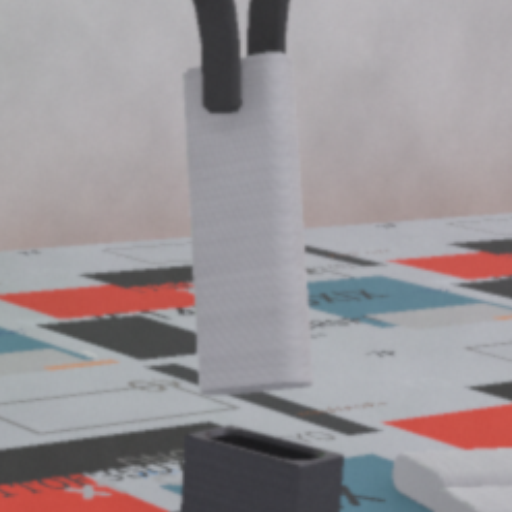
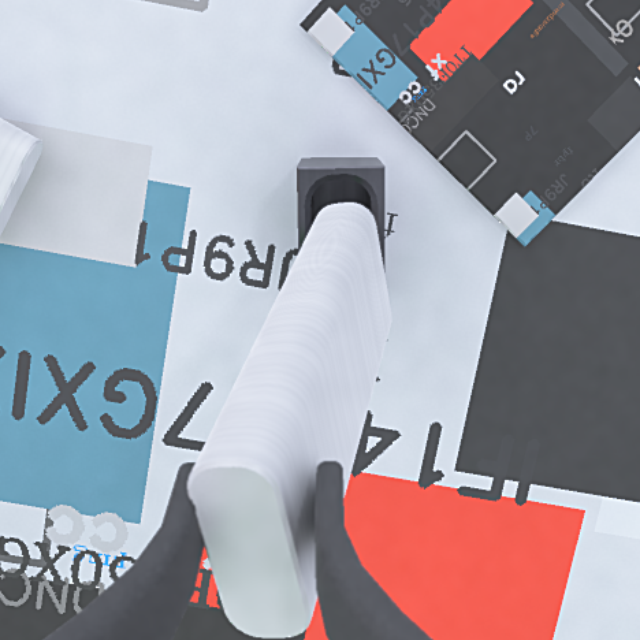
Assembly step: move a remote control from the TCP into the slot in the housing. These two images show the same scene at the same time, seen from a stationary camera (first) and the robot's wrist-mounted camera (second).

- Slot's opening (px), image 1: x=263, y=444
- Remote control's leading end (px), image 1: x=255, y=389
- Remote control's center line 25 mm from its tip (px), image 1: x=250, y=294
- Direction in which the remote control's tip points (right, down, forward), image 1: [0.03, 0.99, -0.17]
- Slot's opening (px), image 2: x=341, y=252
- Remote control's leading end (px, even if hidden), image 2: x=354, y=271
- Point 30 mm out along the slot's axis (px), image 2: x=343, y=274
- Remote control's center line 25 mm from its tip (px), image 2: x=332, y=330
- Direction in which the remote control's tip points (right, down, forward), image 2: [0.17, -0.49, 0.85]
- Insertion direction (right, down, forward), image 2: [-0.01, -0.22, 0.97]
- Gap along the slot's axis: 14.5 mm
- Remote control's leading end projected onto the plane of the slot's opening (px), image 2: x=353, y=260
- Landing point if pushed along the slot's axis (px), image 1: x=252, y=444
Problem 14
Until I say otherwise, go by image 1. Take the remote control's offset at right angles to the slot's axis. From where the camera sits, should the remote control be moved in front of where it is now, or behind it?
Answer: behind
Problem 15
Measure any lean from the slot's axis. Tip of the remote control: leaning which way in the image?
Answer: Right
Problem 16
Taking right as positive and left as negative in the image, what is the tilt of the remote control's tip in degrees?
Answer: 7°
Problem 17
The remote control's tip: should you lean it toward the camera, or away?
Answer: away
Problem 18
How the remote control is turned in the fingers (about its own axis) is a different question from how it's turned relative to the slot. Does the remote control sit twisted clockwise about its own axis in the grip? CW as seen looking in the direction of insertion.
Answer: No
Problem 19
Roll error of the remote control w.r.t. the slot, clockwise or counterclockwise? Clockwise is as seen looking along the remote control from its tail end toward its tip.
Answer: Counterclockwise
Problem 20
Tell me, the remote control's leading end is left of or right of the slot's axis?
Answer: Left
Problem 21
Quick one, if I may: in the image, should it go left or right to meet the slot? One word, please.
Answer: right
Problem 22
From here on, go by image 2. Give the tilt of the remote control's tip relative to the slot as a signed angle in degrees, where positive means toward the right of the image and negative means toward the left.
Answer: +10°
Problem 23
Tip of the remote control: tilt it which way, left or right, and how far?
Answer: 10° to the left
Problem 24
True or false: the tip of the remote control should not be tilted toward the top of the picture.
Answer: True
